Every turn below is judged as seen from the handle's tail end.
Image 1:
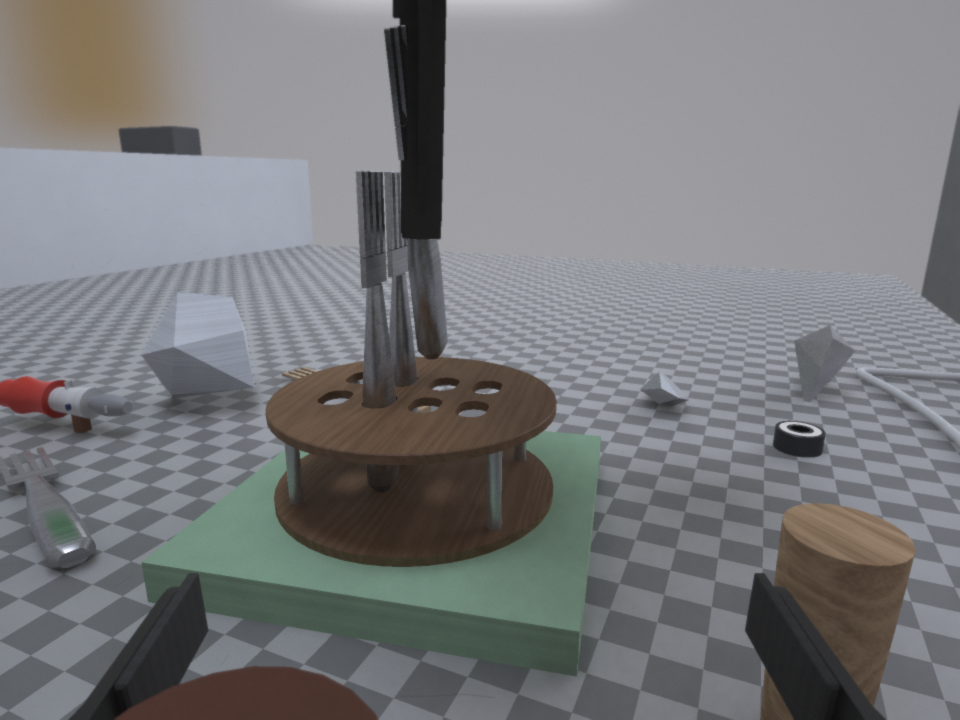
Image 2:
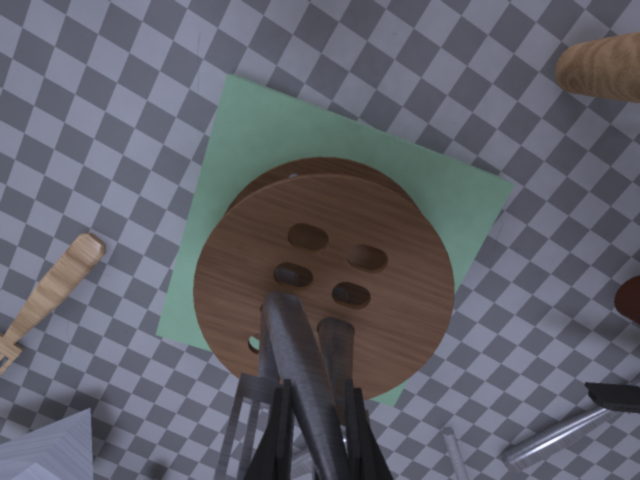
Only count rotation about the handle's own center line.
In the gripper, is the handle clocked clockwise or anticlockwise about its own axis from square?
clockwise
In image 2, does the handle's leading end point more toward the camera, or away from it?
away
